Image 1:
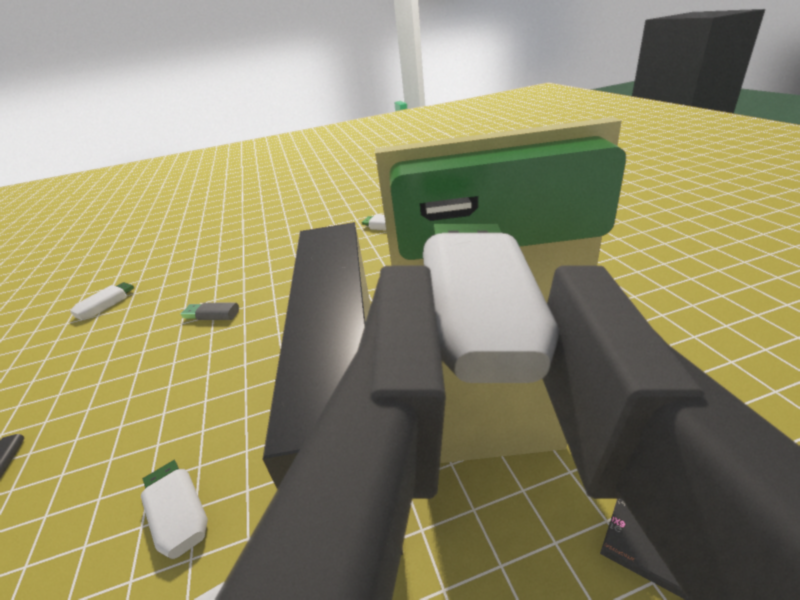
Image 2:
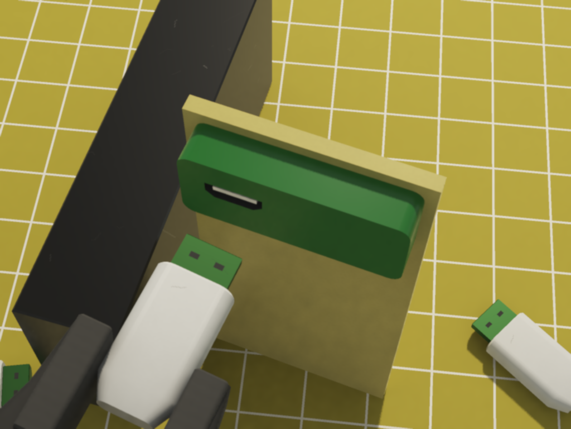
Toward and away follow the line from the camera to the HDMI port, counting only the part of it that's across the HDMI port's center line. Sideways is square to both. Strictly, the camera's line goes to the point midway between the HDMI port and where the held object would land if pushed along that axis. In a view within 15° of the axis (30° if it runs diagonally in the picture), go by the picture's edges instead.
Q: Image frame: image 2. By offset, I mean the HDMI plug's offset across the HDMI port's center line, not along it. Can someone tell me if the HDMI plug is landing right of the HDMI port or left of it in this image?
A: It's landing right of it.
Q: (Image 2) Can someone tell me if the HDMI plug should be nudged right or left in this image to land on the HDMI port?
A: It should be nudged left.
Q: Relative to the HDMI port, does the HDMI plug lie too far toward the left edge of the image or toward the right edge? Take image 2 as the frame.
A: It lies too far toward the right edge.
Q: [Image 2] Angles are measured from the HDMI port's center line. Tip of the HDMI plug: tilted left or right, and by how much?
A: Right by 3°
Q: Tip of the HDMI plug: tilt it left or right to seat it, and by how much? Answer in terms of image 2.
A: Left by 3°
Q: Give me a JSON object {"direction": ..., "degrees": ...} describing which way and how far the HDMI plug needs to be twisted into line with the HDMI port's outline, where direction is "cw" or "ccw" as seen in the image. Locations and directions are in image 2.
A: {"direction": "ccw", "degrees": 7}
